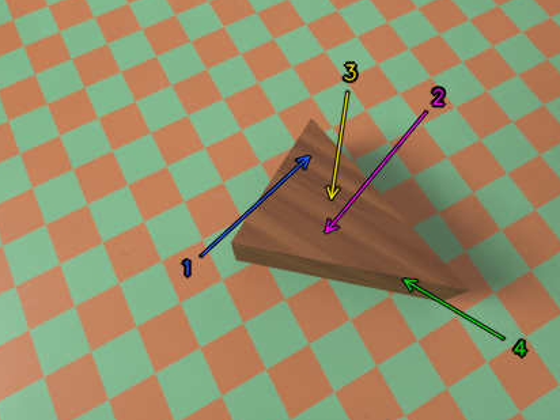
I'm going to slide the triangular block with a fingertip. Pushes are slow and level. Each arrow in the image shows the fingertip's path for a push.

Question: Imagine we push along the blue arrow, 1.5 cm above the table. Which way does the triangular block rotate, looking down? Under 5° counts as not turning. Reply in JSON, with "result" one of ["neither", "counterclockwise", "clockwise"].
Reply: {"result": "clockwise"}
